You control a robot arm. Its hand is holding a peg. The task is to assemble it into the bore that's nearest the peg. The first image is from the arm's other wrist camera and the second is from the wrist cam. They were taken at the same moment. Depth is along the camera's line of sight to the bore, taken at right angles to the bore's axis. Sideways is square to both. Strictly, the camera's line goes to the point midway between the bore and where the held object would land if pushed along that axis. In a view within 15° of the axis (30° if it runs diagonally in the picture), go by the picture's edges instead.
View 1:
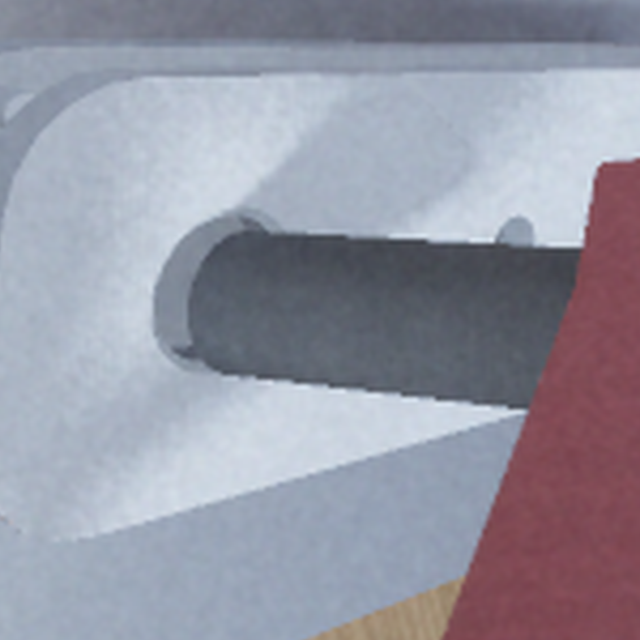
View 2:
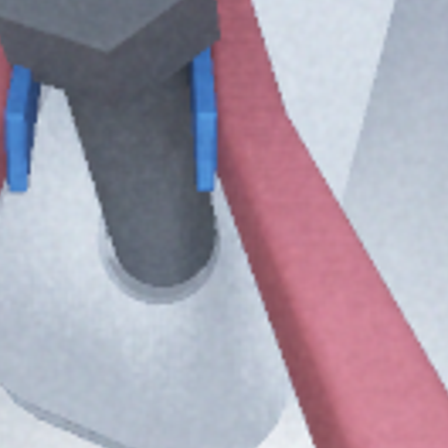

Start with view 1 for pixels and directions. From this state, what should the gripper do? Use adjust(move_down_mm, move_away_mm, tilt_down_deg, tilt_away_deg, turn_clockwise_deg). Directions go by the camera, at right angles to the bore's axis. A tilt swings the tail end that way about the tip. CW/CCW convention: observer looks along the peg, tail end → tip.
adjust(-0.6, -0.6, 12, -3, 0)
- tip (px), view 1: (242, 302)
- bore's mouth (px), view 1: (225, 290)
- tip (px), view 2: (164, 232)
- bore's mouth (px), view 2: (158, 237)
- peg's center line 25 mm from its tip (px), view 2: (149, 168)
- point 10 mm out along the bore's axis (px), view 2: (159, 224)
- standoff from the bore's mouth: 0.34 cm
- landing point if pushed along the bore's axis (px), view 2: (163, 236)
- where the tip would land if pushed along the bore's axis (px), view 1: (227, 295)
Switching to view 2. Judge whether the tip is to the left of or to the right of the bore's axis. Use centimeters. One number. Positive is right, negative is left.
+0.09
